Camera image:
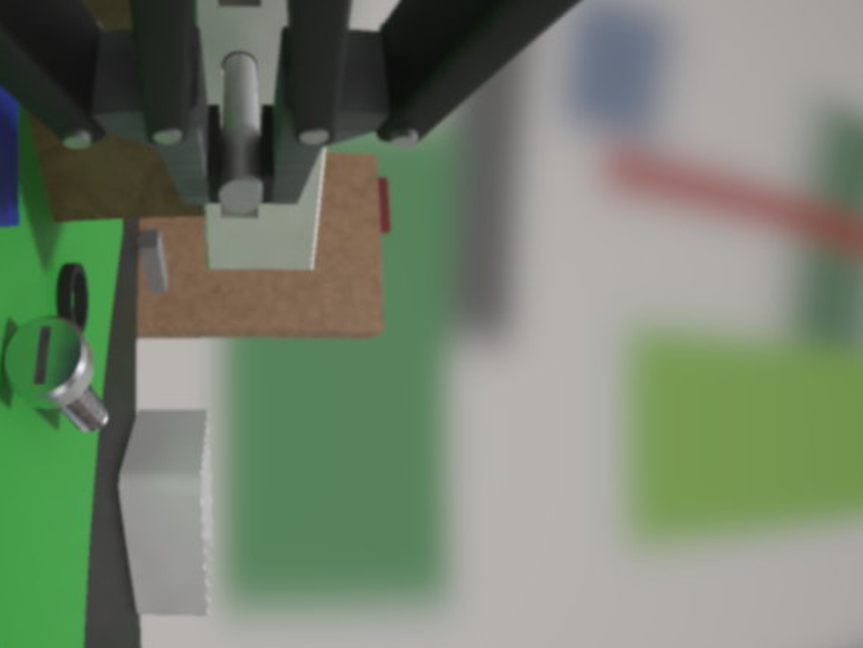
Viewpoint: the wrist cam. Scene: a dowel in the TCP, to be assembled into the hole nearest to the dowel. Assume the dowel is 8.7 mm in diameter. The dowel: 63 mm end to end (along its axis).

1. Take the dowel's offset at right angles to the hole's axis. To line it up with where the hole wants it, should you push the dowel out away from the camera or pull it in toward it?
Push out

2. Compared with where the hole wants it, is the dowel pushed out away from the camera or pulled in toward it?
Pulled in

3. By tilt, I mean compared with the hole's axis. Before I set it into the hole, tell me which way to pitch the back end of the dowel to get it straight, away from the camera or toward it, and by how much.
Toward the camera by 2°

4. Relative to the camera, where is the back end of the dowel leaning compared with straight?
Away from the camera

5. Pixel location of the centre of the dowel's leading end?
(239, 66)

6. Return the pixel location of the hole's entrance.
(239, 67)

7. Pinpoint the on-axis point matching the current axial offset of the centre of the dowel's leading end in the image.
(239, 77)

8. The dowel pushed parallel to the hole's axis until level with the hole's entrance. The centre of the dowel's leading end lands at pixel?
(240, 56)

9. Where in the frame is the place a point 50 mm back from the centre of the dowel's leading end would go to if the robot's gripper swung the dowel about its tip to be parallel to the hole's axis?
(239, 153)

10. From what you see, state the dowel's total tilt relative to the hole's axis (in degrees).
2°

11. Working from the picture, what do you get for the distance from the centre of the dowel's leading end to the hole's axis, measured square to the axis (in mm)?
3.5 mm
